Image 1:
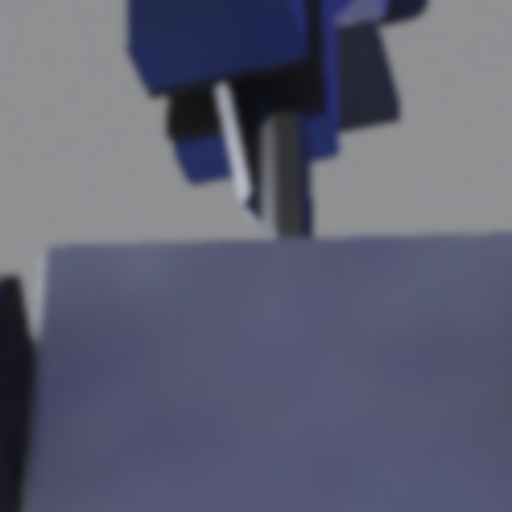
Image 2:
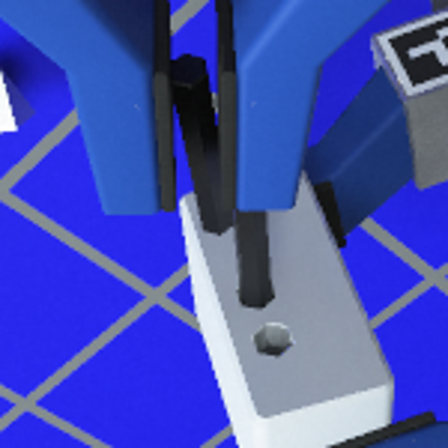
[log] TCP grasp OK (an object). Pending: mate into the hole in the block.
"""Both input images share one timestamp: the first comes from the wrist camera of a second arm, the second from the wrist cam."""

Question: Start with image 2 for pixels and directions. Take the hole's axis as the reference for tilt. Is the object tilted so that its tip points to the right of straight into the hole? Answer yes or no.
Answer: yes
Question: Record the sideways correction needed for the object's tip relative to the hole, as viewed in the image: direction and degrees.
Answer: Left, 2°
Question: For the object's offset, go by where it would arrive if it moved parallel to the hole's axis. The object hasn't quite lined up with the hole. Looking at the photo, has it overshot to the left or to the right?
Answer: It has overshot to the left.
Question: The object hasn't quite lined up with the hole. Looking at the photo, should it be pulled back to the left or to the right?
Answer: It should be pulled back to the right.
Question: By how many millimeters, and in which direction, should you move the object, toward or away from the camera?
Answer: 5 mm toward the camera
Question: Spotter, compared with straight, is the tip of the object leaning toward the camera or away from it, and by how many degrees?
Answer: Away from the camera, 9°
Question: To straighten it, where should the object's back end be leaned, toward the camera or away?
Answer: It should be leaned away from the camera.
